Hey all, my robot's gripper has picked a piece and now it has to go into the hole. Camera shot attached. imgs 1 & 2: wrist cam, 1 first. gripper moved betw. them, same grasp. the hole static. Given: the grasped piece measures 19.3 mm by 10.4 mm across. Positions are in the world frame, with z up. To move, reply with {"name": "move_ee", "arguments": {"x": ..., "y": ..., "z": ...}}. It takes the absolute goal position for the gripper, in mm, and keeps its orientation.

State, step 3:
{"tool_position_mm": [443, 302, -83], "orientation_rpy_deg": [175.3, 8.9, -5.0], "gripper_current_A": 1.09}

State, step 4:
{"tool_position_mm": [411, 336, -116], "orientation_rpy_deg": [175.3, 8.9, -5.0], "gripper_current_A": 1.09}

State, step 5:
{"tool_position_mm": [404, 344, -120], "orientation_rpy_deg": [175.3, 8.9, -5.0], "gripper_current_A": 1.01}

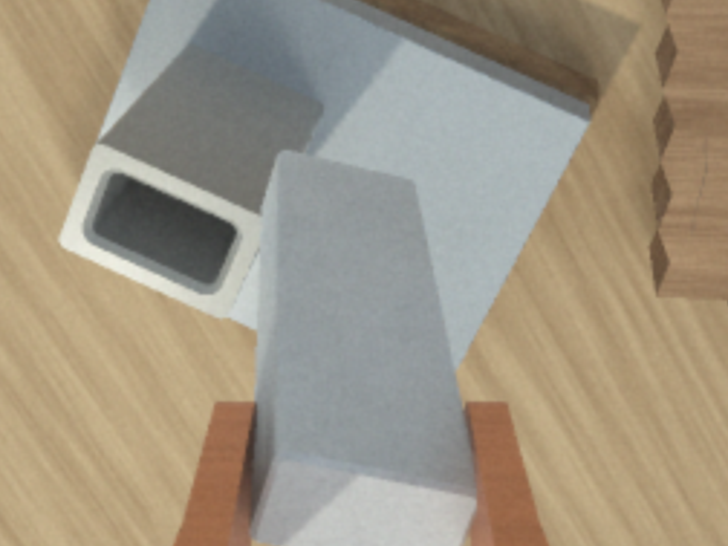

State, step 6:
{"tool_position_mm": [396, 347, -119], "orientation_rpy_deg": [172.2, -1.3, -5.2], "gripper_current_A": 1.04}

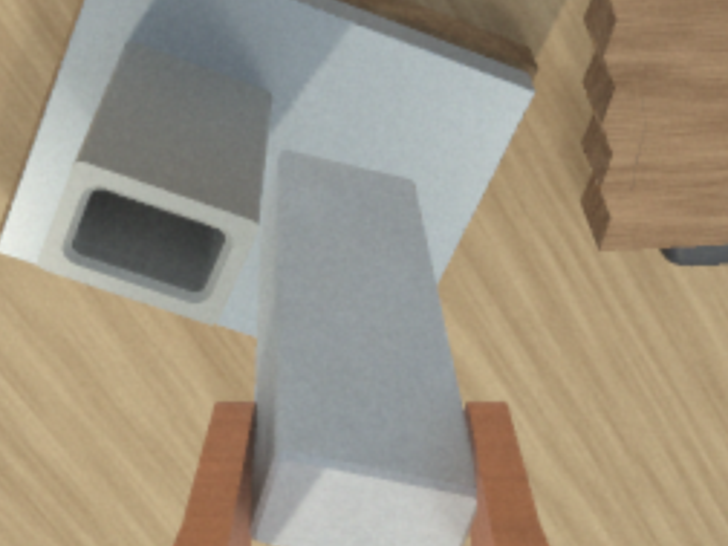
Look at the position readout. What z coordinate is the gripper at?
-119 mm

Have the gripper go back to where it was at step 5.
{"name": "move_ee", "arguments": {"x": 404, "y": 344, "z": -120}}
